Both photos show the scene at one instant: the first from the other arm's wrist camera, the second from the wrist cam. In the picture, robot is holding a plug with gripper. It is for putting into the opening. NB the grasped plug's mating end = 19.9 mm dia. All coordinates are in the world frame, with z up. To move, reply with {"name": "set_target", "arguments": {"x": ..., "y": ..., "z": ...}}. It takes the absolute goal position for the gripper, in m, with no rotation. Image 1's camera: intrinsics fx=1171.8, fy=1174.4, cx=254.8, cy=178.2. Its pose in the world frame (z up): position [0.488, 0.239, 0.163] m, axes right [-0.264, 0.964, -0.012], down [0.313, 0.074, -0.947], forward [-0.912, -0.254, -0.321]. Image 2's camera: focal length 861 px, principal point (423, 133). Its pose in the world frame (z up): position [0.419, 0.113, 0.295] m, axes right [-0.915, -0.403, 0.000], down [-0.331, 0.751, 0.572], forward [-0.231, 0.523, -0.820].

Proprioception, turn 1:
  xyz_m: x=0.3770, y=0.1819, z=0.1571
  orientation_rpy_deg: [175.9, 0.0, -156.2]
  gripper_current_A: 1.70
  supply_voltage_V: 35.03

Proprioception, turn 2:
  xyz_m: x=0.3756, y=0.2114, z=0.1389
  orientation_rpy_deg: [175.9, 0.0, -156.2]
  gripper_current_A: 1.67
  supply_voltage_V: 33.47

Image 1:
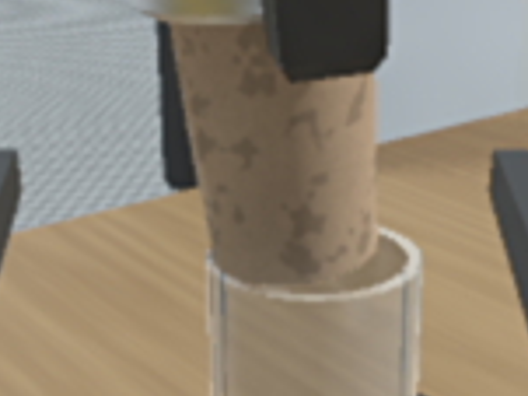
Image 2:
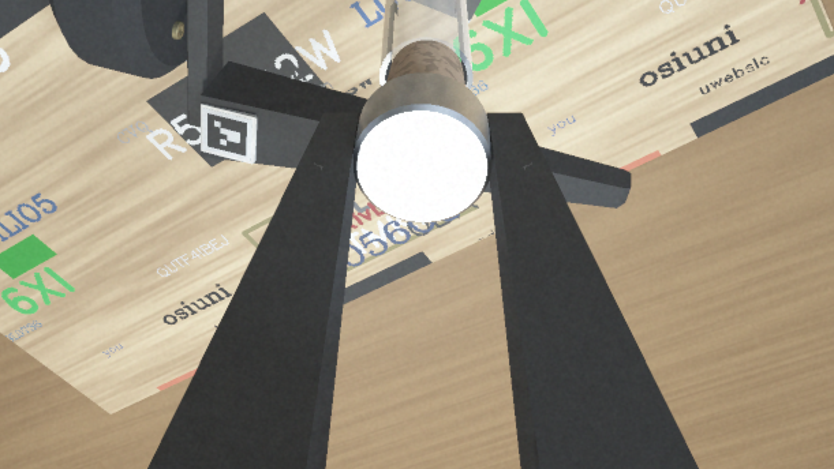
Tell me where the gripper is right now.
x=0.3756, y=0.2114, z=0.1389
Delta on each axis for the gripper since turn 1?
x=-0.0014, y=0.0295, z=-0.0182
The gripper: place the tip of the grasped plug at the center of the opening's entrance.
{"name": "set_target", "arguments": {"x": 0.3748, "y": 0.2134, "z": 0.1379}}
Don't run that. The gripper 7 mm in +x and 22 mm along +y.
{"name": "set_target", "arguments": {"x": 0.3826, "y": 0.2334, "z": 0.1389}}
